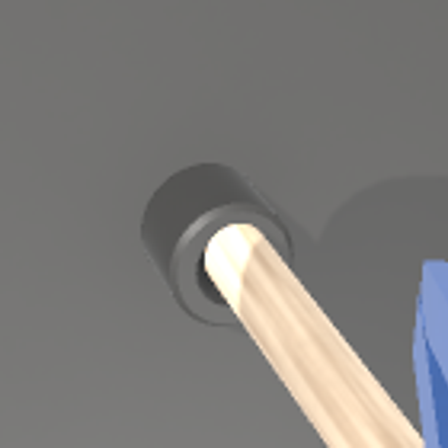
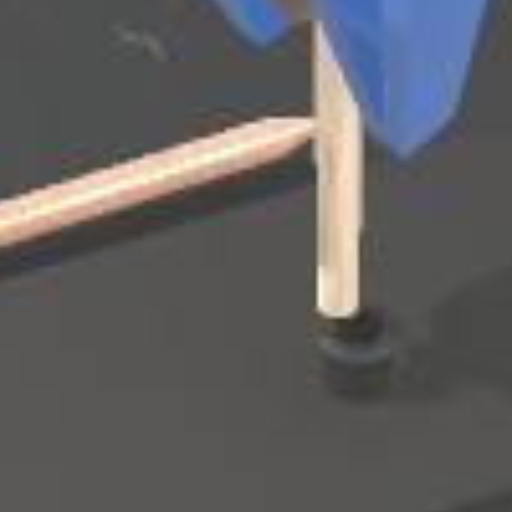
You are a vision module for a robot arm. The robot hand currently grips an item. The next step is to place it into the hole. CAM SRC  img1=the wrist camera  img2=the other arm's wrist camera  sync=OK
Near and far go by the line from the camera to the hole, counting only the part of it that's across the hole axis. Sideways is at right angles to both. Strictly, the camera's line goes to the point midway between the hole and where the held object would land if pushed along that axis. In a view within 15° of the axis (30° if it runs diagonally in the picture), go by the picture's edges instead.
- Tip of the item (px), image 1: (236, 255)
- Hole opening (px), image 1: (234, 268)
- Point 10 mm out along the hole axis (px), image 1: (290, 345)
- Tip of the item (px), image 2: (338, 302)
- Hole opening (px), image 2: (359, 327)
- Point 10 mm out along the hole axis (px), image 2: (359, 256)
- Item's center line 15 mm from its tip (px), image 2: (338, 192)
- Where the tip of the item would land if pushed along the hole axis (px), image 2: (338, 319)
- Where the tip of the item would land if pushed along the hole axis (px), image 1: (223, 237)

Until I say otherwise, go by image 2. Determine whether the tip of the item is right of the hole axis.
No

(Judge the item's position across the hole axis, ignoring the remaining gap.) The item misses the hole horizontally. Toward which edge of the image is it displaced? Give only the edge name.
left

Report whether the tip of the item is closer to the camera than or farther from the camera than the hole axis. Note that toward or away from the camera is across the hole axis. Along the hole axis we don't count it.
Farther

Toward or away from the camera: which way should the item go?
Toward the camera
